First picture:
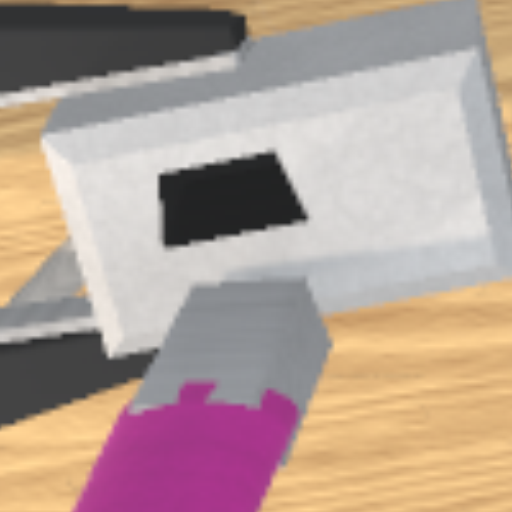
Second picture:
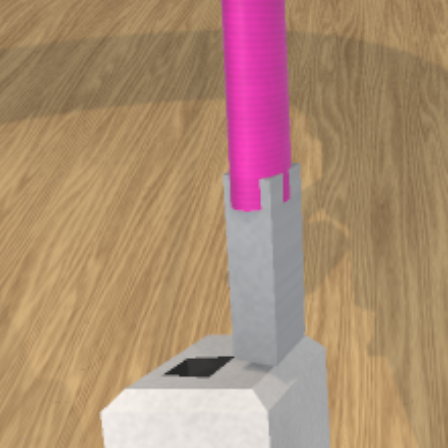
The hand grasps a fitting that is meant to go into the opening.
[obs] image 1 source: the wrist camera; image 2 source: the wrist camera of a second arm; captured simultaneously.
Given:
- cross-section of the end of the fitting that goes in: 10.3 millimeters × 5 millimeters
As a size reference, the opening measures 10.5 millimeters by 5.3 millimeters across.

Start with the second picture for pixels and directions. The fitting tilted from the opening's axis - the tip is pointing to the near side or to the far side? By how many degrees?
9° to the far side

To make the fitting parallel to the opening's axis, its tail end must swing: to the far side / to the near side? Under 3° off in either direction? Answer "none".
far side

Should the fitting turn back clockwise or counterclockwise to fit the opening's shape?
counterclockwise

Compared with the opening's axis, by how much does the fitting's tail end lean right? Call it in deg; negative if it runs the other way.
1

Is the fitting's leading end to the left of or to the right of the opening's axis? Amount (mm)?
8 mm right

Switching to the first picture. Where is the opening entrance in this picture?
(226, 199)

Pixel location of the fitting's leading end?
(256, 312)

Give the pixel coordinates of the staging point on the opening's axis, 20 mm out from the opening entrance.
(201, 293)

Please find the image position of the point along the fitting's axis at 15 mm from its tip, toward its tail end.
(213, 407)

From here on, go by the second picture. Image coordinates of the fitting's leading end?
(269, 348)

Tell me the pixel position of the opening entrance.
(199, 366)

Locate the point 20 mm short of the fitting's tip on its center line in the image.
(261, 163)

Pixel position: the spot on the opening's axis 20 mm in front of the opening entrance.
(182, 179)

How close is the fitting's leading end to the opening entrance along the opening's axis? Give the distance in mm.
2 mm

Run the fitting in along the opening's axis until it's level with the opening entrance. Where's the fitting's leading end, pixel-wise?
(270, 366)

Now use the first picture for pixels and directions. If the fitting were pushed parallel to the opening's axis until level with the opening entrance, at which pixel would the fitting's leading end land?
(258, 303)
